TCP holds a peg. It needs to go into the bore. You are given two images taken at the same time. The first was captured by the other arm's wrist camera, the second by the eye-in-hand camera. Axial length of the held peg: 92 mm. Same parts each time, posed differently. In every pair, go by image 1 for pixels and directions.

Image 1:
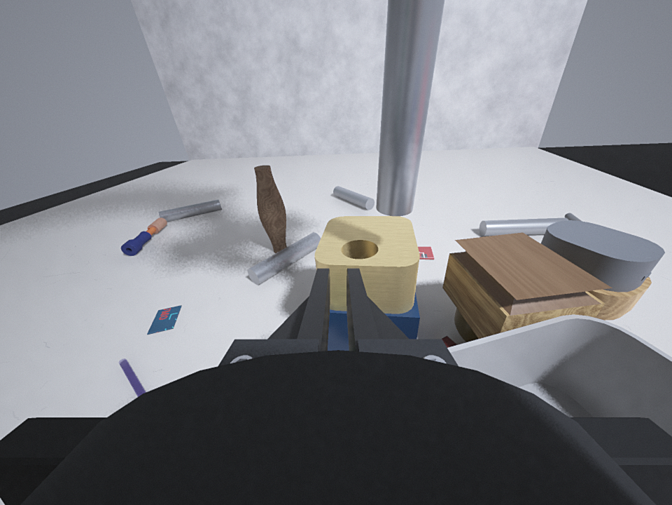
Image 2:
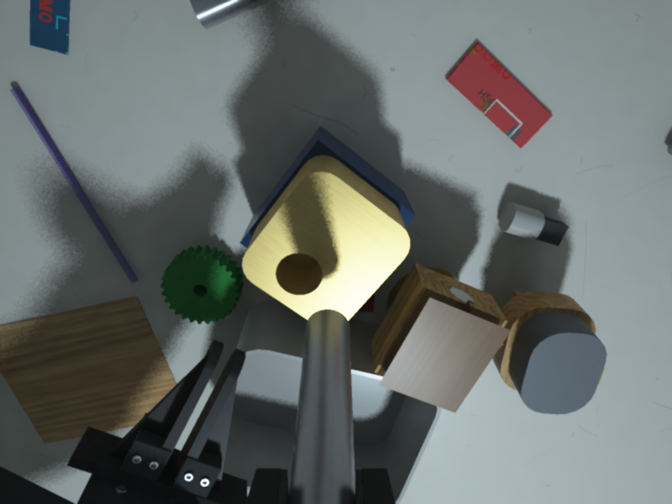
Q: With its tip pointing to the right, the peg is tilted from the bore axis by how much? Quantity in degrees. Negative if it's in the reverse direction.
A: -2

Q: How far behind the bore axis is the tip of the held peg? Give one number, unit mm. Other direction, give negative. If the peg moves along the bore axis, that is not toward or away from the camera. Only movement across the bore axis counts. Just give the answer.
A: -2

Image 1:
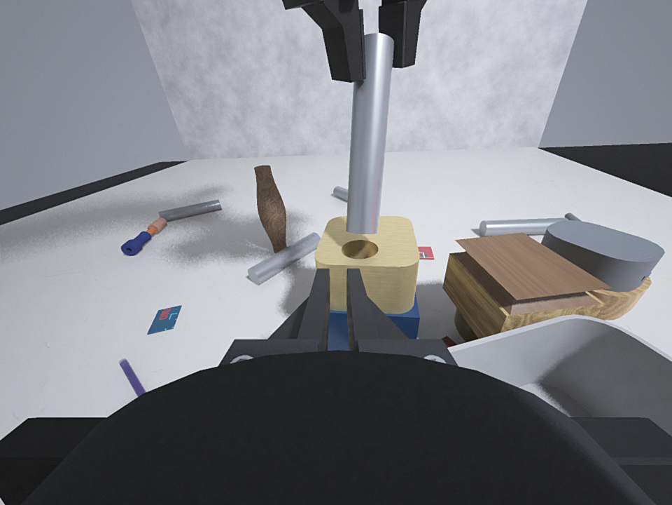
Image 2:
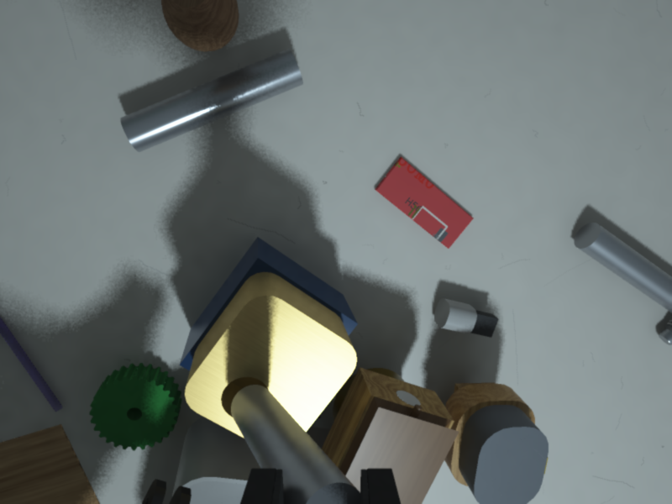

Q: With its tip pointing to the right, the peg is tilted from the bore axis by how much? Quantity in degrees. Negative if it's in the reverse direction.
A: -5

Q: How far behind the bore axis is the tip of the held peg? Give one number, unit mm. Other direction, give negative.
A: 3

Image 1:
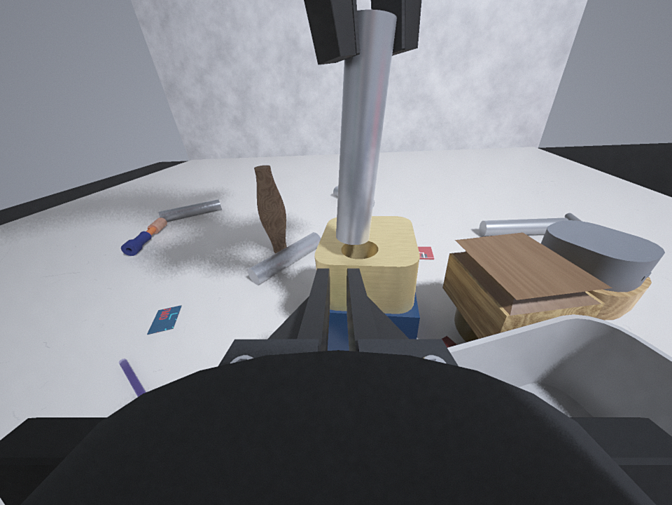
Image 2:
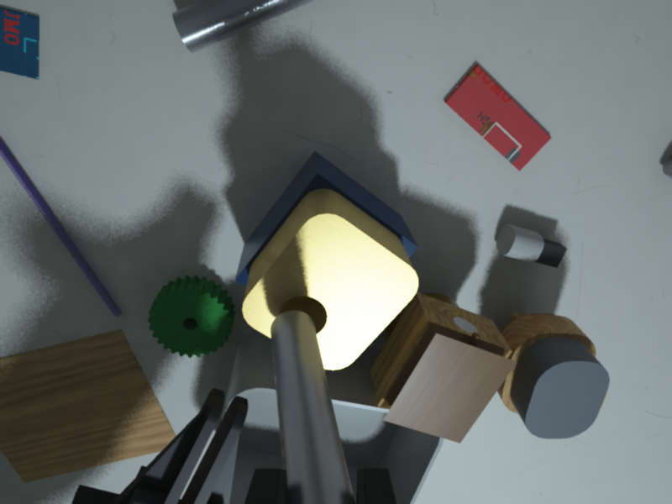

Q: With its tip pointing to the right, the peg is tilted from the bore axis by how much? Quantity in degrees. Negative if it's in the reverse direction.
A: -6

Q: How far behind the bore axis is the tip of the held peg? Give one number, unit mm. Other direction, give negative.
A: -2

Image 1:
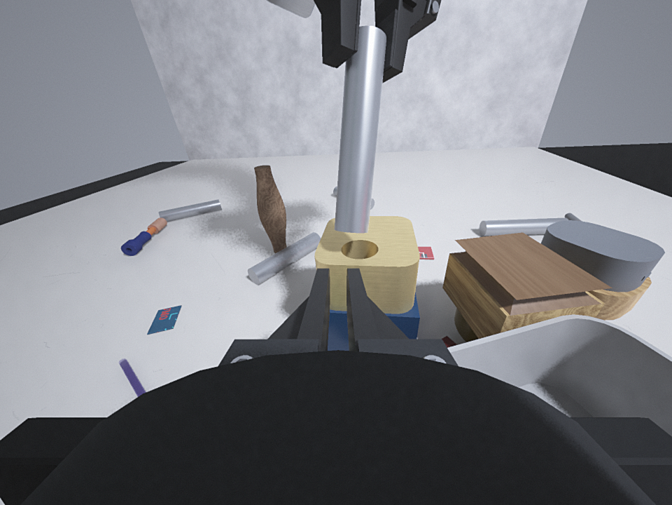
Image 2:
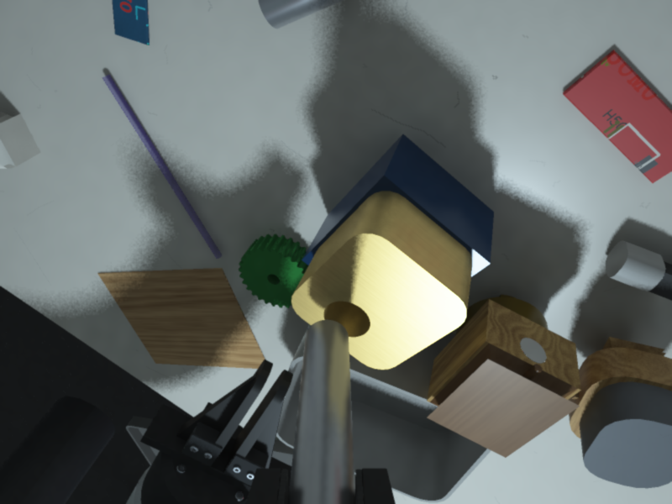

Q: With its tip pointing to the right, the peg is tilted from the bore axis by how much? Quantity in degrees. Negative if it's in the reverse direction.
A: -7

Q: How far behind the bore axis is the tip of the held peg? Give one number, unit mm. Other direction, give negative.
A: -3
